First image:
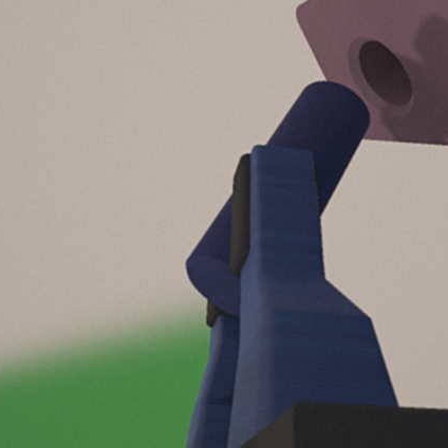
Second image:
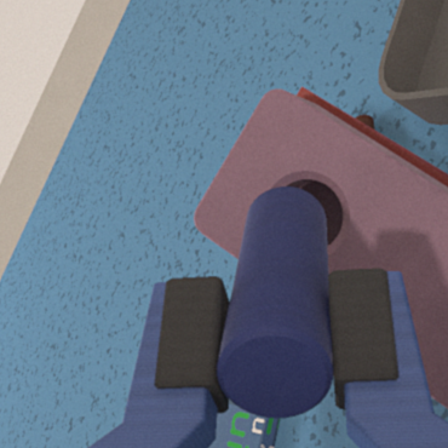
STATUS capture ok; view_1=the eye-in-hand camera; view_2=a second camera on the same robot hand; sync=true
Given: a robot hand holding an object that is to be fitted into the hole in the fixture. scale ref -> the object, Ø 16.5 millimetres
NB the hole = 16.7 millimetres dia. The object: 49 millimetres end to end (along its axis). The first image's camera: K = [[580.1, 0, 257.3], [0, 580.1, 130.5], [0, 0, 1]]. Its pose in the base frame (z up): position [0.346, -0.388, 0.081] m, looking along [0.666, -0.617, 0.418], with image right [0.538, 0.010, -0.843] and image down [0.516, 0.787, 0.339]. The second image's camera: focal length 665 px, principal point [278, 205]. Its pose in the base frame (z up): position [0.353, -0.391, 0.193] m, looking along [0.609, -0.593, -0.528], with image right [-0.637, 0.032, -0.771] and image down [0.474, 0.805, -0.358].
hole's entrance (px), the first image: [378, 77]
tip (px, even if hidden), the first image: [335, 108]
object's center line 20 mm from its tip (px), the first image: [297, 171]
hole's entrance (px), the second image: [305, 216]
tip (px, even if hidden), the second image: [286, 221]
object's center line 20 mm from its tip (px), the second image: [282, 271]
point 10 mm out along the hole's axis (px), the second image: [293, 219]
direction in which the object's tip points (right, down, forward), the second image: [0.04, -0.43, 0.90]
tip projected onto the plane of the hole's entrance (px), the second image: [301, 216]
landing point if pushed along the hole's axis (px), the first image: [378, 80]
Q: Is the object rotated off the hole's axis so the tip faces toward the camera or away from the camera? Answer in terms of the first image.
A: away
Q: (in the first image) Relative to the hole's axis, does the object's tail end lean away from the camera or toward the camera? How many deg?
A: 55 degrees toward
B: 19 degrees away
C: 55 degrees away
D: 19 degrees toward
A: D
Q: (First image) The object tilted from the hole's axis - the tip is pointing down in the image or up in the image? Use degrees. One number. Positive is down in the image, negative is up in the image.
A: -18
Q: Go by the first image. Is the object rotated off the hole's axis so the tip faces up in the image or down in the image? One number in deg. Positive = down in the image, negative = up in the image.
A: -18
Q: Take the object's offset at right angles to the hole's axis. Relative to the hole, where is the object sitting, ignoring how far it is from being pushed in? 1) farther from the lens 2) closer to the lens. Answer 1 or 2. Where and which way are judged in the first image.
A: 1
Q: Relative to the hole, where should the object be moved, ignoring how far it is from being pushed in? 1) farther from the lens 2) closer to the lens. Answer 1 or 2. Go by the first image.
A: 2
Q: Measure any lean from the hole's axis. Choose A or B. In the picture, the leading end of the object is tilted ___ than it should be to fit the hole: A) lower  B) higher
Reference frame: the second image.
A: B
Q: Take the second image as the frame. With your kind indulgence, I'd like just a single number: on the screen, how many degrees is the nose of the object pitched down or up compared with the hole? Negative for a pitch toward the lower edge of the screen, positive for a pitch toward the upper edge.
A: +23°
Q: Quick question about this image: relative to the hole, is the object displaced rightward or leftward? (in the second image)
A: It's displaced leftward.
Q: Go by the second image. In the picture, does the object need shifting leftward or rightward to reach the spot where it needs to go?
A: It needs shifting rightward.
